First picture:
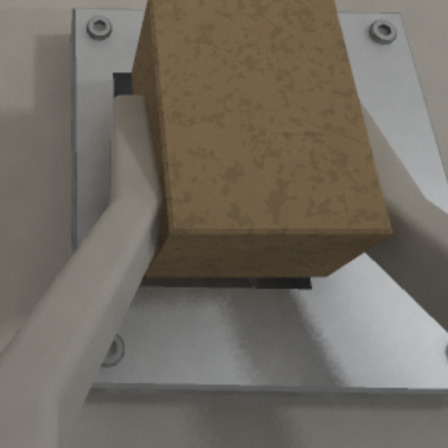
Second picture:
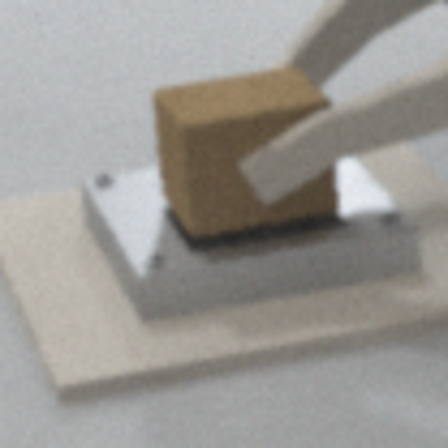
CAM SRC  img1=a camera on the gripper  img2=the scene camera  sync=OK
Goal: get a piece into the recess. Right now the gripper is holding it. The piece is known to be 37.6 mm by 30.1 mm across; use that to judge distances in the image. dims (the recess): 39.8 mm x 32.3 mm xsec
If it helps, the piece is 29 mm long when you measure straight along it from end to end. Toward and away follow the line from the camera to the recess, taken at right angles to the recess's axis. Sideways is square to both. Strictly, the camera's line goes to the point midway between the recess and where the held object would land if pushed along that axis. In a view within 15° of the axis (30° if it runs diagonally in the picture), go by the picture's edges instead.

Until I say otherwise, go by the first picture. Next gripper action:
Shift the piece 2 mm to the left and 1 mm nearer to the camera. Then push it straight in.
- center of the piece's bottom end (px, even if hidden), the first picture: (220, 168)
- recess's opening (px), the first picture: (204, 172)
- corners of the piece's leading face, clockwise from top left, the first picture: (134, 76), (282, 76), (320, 274), (148, 274)
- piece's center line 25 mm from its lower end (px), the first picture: (253, 114)
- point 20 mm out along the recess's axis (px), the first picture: (227, 132)
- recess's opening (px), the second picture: (253, 216)
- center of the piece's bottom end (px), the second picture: (250, 204)
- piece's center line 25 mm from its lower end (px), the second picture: (242, 110)
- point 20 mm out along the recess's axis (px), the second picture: (247, 141)
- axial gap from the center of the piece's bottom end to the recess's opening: 2 mm
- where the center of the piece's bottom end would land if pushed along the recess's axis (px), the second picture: (250, 213)
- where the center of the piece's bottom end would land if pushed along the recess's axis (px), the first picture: (218, 172)
